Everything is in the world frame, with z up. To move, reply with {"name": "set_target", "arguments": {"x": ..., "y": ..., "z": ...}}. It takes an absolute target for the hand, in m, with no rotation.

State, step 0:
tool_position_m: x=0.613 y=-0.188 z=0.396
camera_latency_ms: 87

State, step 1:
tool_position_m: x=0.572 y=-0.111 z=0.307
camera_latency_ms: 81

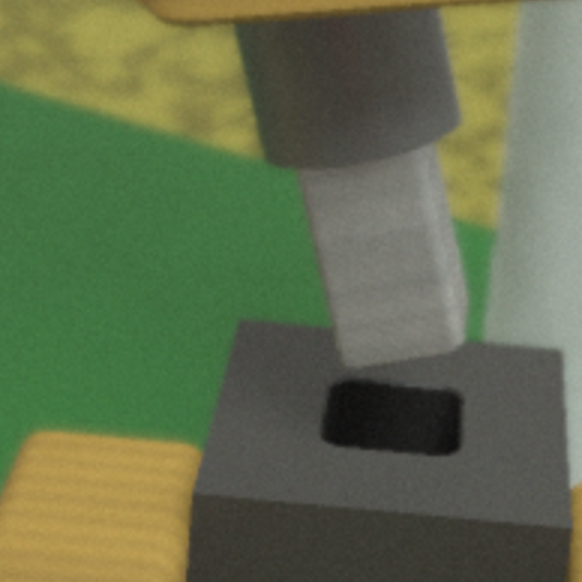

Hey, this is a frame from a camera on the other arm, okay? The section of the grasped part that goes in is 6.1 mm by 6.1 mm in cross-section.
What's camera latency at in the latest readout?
81 ms
